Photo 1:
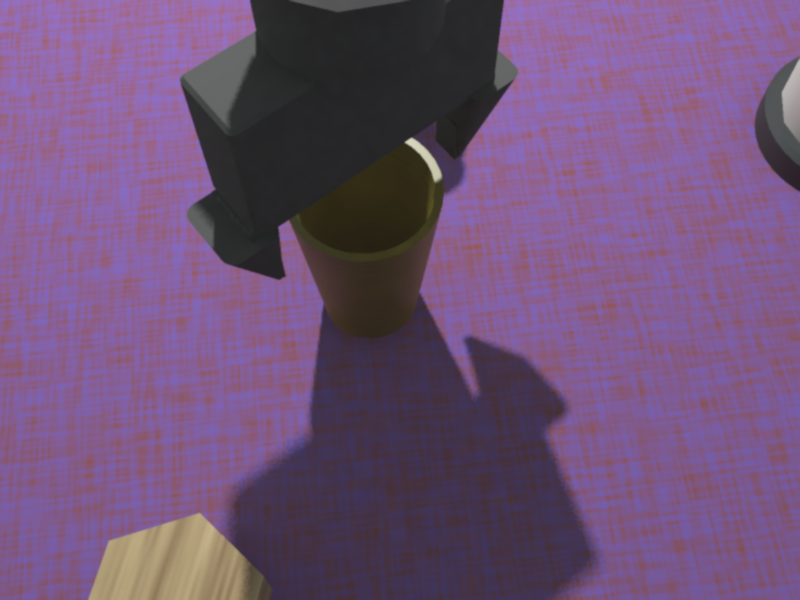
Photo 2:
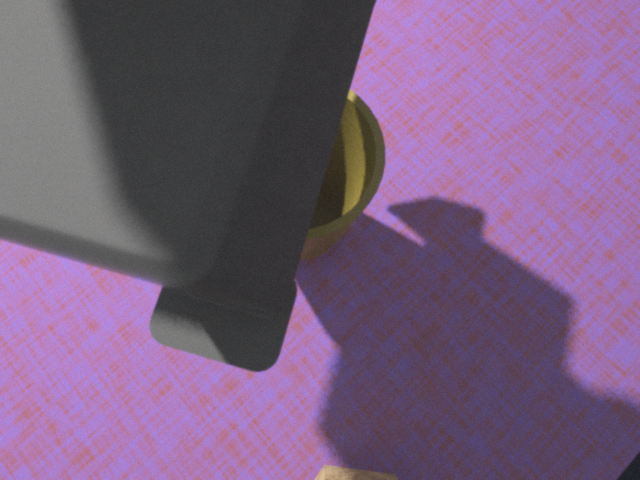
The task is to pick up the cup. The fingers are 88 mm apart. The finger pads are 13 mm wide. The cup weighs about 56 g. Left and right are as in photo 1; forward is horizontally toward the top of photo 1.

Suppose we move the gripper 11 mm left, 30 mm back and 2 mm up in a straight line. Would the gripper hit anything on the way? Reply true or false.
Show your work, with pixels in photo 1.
Path of the gripper's tip: [363, 206] to [334, 268]
Height above the table: 90 mm to 93 mm
After 12 mm, a finger hits the cup at [427, 153].
Answer: true
